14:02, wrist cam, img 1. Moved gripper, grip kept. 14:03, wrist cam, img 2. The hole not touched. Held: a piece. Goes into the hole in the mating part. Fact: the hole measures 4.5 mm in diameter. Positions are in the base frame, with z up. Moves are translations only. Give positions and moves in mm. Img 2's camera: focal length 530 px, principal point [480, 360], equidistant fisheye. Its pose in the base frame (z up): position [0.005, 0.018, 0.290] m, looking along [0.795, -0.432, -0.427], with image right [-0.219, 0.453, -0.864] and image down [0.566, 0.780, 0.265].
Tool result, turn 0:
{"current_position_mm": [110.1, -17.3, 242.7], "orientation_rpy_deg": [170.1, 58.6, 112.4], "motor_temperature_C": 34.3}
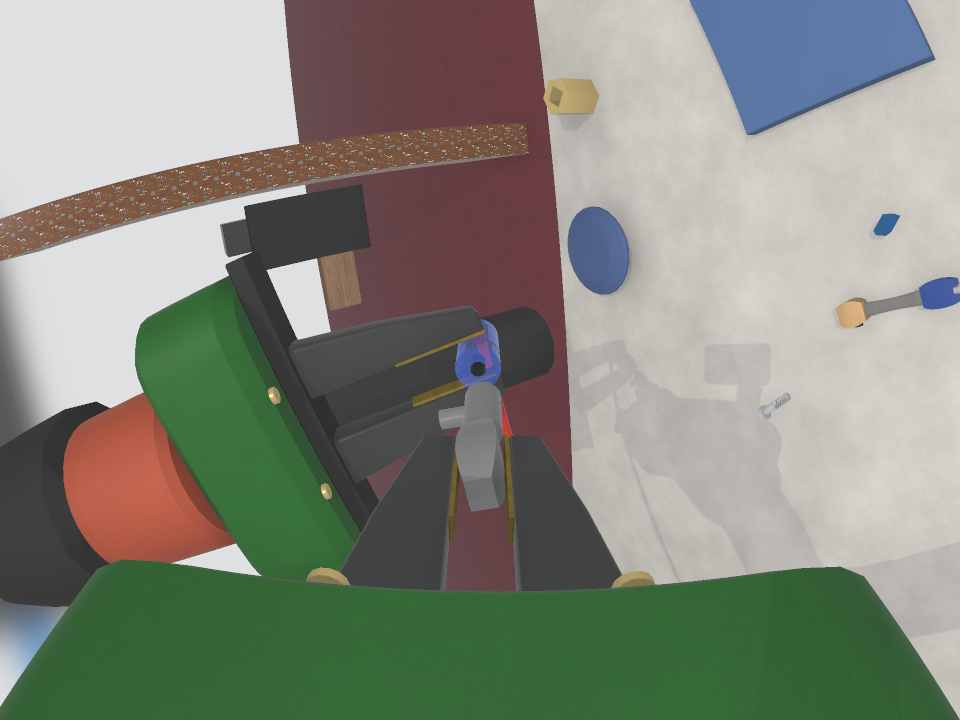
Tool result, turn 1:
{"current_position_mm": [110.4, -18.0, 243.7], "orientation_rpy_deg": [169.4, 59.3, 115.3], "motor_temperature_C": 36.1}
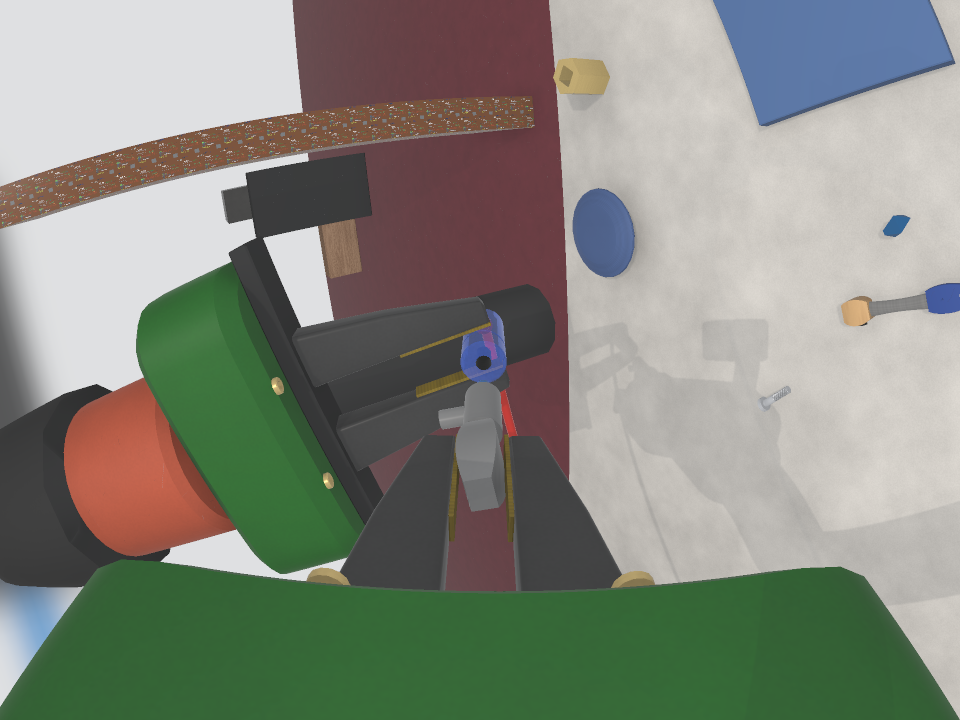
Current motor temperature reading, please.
36.1 C
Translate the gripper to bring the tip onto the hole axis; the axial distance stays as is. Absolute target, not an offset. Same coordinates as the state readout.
[107.7, -19.8, 243.4]
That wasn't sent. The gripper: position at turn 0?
[110.1, -17.3, 242.7]
